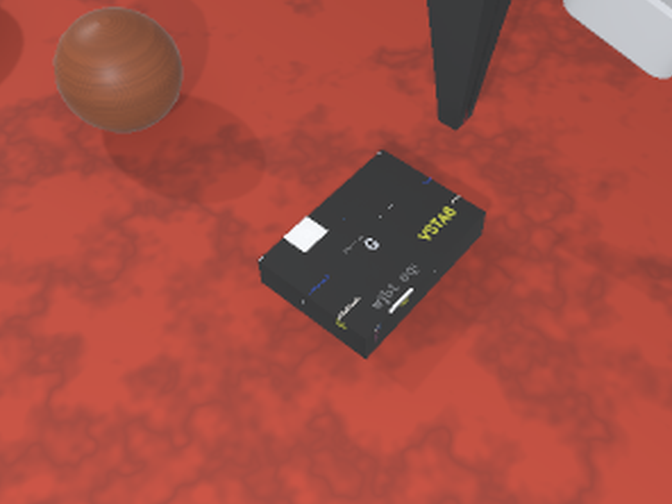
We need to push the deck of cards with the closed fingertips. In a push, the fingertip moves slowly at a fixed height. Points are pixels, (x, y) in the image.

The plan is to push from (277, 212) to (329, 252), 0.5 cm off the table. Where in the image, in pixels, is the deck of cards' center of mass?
(374, 246)

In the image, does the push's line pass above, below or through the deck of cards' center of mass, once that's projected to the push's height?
Below it

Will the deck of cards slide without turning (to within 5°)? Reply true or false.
false
